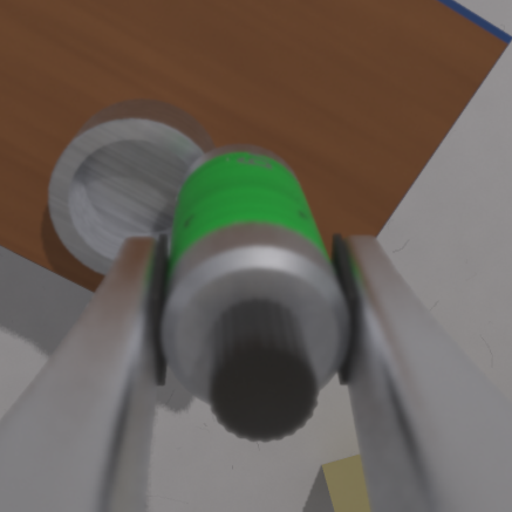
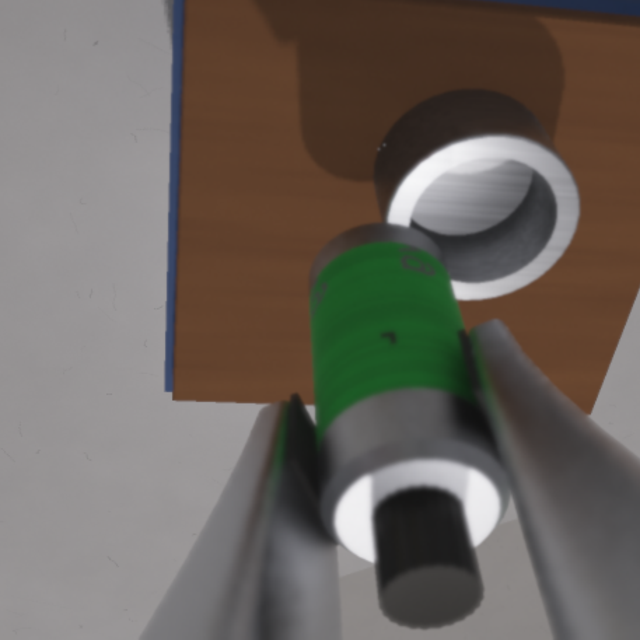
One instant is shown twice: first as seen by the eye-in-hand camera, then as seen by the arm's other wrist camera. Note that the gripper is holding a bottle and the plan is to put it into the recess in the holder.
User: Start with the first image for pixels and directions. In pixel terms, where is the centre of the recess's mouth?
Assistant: (134, 203)
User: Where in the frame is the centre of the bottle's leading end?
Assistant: (239, 201)
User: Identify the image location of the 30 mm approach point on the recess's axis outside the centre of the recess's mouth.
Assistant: (115, 264)
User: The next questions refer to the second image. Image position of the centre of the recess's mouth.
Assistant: (483, 223)
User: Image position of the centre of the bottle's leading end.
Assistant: (376, 274)
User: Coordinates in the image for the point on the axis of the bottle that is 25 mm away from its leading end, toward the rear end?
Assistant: (392, 365)
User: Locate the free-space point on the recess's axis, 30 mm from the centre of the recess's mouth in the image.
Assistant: (525, 327)
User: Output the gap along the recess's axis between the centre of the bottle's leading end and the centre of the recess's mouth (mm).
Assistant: 2 mm
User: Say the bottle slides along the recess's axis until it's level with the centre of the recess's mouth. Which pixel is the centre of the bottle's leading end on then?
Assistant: (375, 269)
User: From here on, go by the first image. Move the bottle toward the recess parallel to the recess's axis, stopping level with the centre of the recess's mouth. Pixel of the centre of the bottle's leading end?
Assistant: (238, 198)
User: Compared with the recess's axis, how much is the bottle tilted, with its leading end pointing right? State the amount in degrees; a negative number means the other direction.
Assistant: -0.9
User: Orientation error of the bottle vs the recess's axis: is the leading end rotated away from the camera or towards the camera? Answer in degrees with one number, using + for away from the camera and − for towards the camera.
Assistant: 0.0
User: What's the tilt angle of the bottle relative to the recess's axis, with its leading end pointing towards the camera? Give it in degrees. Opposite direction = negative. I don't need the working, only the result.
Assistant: 0.0
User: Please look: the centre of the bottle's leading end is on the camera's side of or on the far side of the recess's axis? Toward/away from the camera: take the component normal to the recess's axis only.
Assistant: camera's side
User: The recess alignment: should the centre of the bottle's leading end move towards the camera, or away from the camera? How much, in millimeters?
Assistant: away, 4 mm
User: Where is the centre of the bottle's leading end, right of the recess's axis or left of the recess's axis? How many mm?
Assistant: right, 22 mm
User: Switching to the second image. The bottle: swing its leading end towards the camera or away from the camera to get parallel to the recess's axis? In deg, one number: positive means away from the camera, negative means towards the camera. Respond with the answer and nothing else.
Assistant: 0.0
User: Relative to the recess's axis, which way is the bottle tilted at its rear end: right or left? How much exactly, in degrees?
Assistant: left, 0.9 degrees
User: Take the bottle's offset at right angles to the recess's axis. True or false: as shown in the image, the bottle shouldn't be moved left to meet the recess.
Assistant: True
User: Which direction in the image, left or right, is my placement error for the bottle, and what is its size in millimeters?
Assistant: Left, 22 mm
